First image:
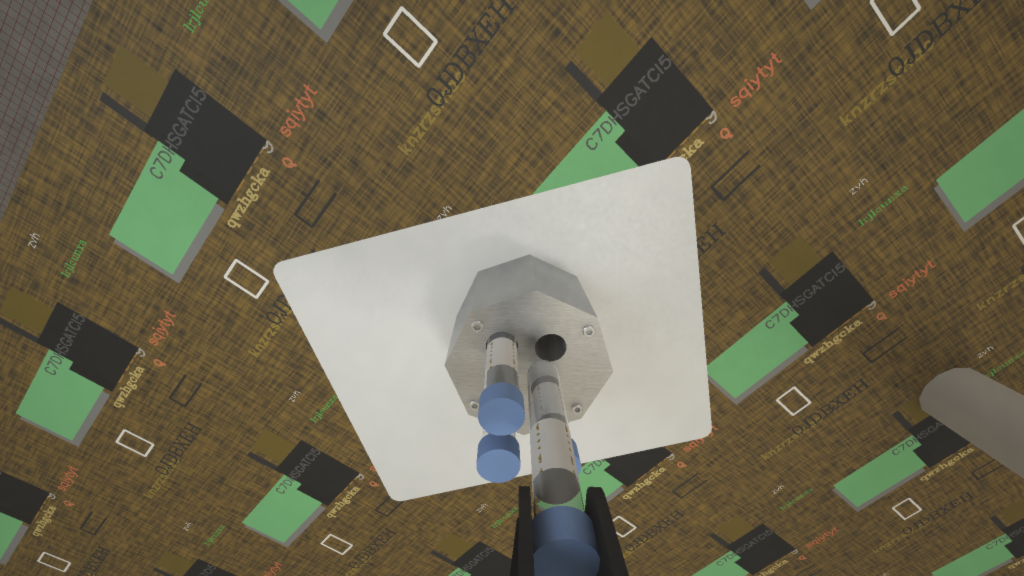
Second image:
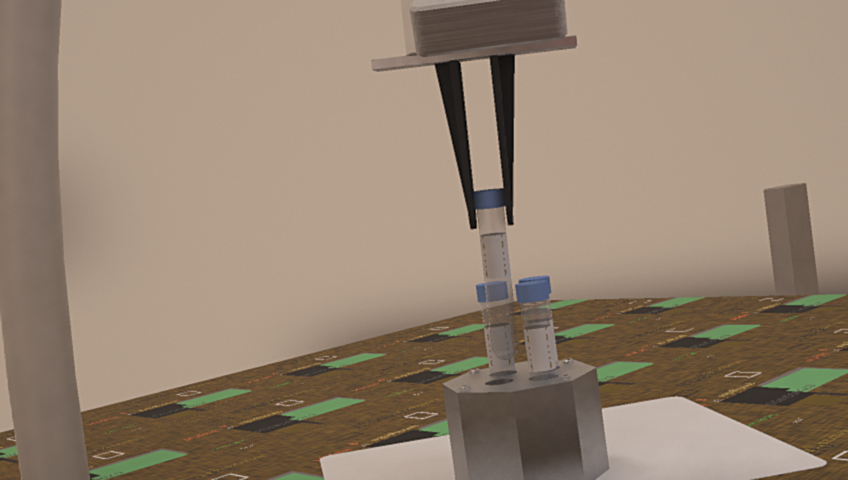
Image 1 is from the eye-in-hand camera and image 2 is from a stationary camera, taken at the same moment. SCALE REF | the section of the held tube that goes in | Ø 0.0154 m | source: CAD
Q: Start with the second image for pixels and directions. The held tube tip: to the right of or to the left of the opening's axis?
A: right
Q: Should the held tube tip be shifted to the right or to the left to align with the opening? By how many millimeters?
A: left, 5.8 mm
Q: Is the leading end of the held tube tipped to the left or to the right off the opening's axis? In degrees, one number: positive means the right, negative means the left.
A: -2
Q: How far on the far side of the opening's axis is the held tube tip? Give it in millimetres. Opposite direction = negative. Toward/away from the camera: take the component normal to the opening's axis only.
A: 4.1
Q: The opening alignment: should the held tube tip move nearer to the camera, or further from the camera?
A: nearer
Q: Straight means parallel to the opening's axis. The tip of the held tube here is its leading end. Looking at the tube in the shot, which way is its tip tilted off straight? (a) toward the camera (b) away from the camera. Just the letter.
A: b
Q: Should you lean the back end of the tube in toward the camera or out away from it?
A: away
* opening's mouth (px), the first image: x=550, y=347
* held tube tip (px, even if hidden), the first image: x=542, y=367
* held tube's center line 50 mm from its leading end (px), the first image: x=550, y=437
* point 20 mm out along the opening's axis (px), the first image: x=555, y=369
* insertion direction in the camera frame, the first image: [-0.02, -0.38, 0.93]
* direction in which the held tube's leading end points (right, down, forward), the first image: [0.01, -0.34, 0.94]
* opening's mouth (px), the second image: x=499, y=382
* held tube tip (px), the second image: x=506, y=359
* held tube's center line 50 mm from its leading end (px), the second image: x=497, y=274
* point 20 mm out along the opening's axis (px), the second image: x=494, y=347
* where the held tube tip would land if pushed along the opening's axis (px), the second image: x=508, y=379
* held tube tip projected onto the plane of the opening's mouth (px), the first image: x=539, y=355
